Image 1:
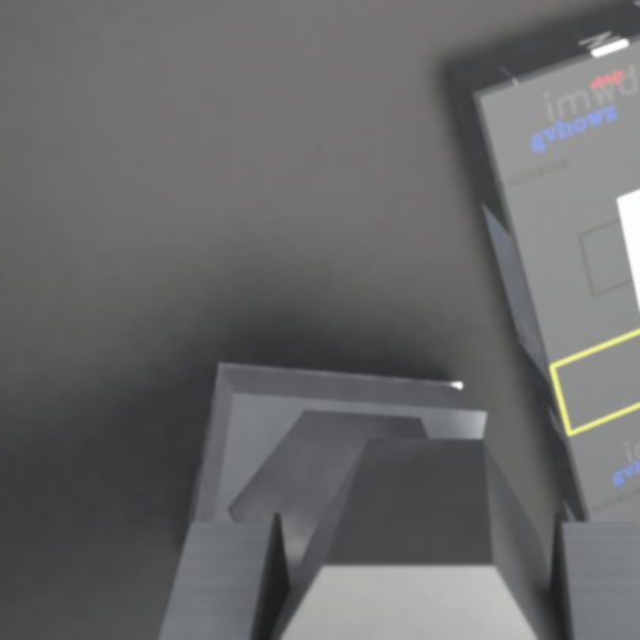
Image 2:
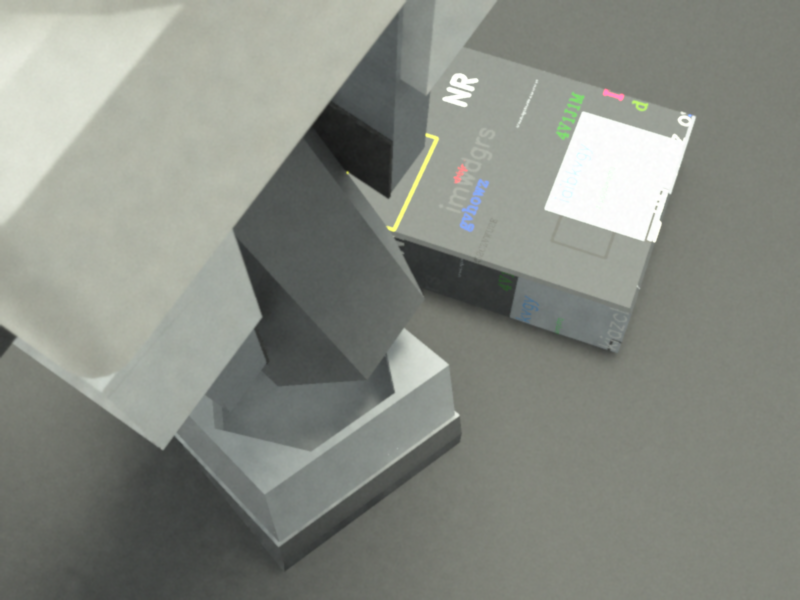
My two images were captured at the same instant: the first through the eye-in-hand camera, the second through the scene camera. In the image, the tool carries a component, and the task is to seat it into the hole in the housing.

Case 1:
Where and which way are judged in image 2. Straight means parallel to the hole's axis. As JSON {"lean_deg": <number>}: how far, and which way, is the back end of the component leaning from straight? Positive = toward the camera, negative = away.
{"lean_deg": 7}
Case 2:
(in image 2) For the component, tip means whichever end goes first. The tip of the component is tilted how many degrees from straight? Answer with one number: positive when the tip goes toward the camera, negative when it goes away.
-7°
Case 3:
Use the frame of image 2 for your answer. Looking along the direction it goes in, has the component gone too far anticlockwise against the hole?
Yes
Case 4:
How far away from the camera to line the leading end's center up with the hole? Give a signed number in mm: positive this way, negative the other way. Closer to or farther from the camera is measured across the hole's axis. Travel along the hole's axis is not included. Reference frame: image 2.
-4.5
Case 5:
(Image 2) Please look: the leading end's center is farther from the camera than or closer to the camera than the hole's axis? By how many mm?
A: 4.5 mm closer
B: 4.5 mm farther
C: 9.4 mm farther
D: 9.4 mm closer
B
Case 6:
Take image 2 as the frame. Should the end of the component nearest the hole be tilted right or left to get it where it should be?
left
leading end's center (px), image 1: (425, 537)
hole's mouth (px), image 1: (347, 513)
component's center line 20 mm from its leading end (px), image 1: (419, 596)
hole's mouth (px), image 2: (299, 371)
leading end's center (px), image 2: (335, 307)
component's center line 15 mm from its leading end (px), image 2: (293, 259)
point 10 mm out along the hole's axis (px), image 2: (289, 330)
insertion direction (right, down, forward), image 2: [0.11, 0.70, 0.71]
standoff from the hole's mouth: 8.2 mm
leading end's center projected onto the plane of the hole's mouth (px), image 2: (342, 341)
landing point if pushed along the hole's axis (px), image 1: (408, 513)
